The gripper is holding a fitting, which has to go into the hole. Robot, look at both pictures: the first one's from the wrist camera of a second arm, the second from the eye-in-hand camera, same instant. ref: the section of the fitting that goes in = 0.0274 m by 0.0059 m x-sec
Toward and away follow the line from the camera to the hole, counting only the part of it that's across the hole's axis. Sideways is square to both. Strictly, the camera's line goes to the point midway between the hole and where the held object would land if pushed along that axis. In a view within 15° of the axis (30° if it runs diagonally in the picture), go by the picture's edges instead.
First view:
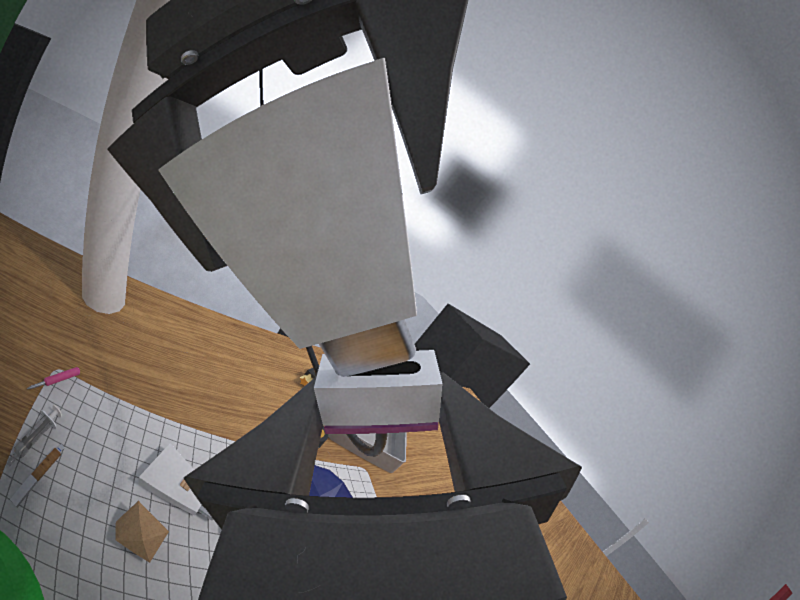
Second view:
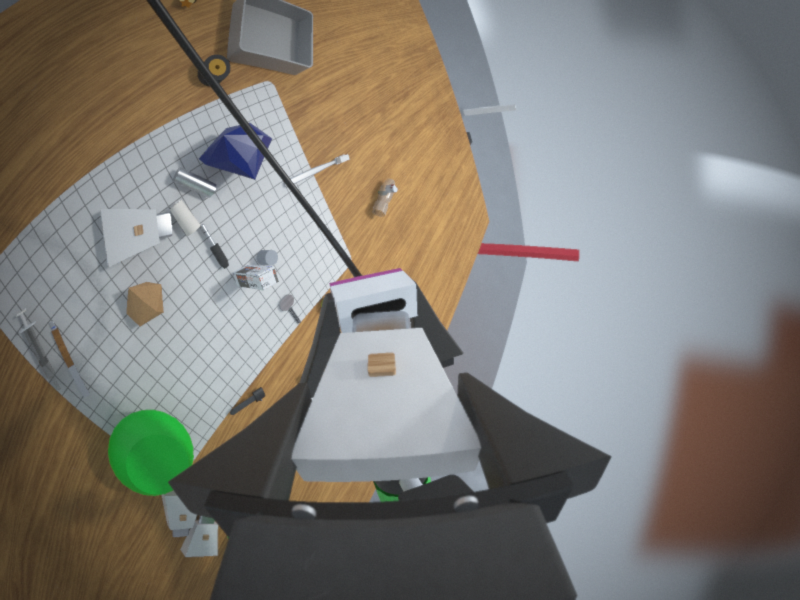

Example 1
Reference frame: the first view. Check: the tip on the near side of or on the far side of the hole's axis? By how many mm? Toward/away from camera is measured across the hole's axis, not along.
2.0 mm to the near side
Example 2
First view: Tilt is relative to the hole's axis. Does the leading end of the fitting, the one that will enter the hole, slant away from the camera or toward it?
away
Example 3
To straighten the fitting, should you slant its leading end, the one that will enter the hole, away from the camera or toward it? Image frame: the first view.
toward
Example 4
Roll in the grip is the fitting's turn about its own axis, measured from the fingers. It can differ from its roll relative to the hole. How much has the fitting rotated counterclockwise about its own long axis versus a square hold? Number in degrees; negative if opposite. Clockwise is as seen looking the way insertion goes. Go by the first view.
0.0
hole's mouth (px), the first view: x=377, y=368
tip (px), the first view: x=375, y=363
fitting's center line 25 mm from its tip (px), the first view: x=345, y=299
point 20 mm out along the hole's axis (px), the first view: x=374, y=316
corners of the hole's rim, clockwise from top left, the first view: x=336, y=363, x=419, y=360, x=421, y=373, x=334, y=376
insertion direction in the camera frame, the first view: [0.01, 0.90, 0.44]
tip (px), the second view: x=381, y=316
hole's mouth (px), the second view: x=379, y=309
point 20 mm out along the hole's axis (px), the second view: x=392, y=330
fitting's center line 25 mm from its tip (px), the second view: x=382, y=352
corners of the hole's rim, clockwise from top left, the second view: x=350, y=309, x=405, y=296, x=406, y=309, x=352, y=322
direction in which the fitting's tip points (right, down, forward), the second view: [-0.07, -0.56, 0.83]
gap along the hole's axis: 3.9 mm
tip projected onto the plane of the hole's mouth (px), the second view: x=378, y=313
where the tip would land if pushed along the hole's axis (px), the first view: x=376, y=372
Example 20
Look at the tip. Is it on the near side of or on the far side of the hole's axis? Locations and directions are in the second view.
far side
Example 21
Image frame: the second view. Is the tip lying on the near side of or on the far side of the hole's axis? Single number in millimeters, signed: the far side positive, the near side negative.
1.7
